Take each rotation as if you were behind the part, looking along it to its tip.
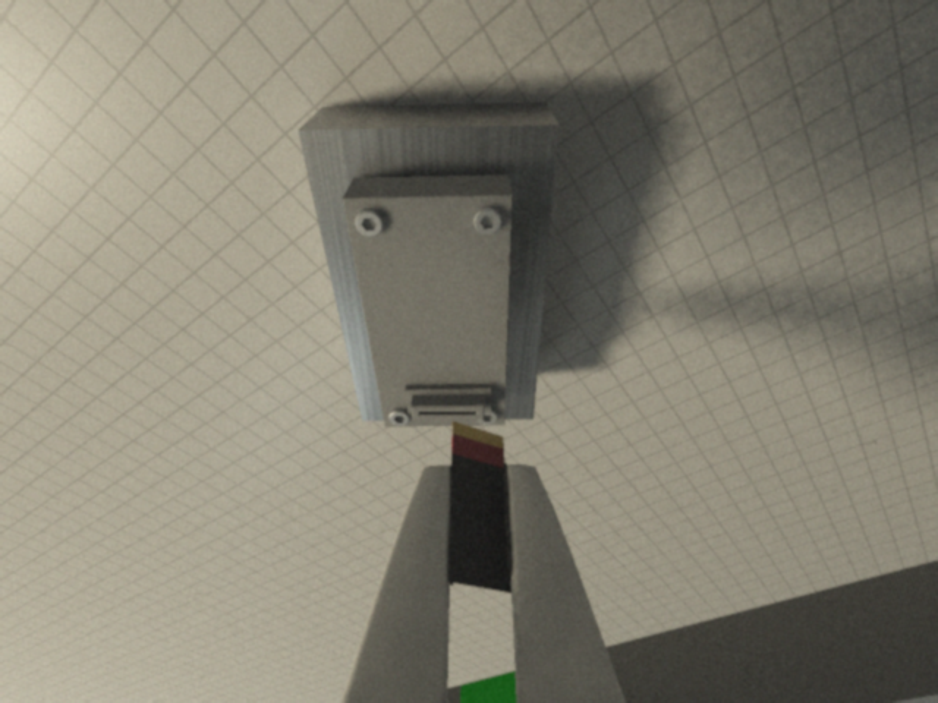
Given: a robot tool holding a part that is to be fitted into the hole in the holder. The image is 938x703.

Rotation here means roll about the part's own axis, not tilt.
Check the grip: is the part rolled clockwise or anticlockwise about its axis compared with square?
Clockwise

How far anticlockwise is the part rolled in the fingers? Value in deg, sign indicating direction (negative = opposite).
-30
